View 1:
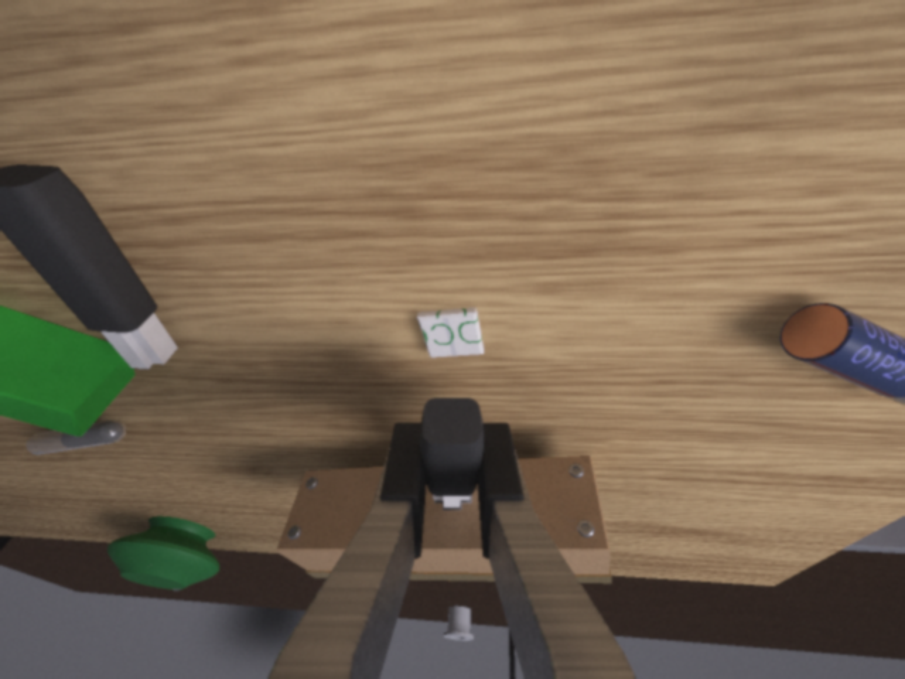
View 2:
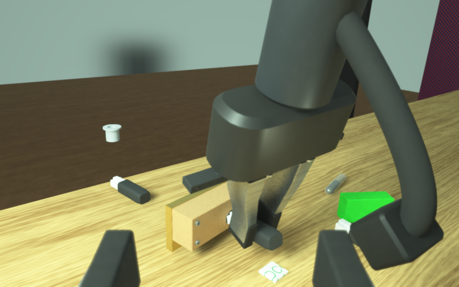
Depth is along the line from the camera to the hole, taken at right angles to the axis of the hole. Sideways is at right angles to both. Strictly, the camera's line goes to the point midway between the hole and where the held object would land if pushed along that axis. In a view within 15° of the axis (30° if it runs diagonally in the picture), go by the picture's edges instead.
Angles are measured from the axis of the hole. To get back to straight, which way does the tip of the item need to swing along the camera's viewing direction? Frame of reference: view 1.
Toward the camera

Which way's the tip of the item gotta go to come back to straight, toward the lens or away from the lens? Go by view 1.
Toward

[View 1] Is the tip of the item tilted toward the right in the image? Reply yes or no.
no
